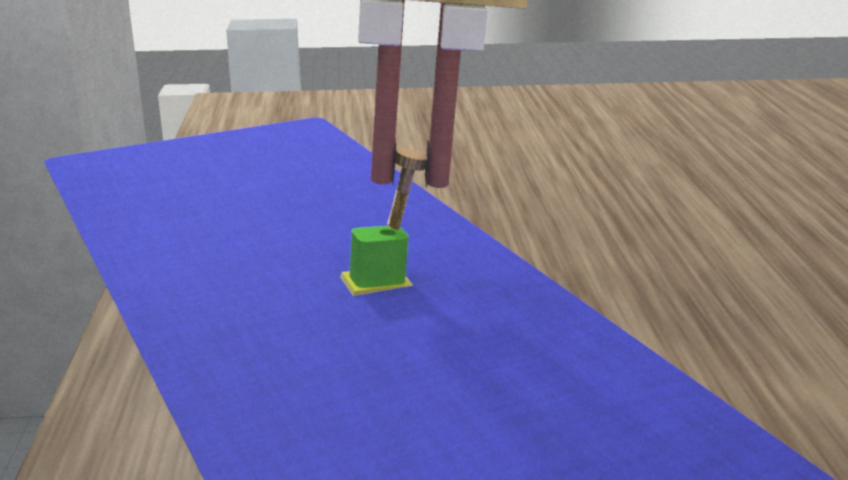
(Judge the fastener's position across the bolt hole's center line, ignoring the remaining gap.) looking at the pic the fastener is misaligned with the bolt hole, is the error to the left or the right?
to the right
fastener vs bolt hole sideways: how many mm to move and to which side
3 mm, left
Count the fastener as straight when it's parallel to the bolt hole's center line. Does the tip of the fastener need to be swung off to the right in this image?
Yes.
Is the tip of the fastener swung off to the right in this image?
No.
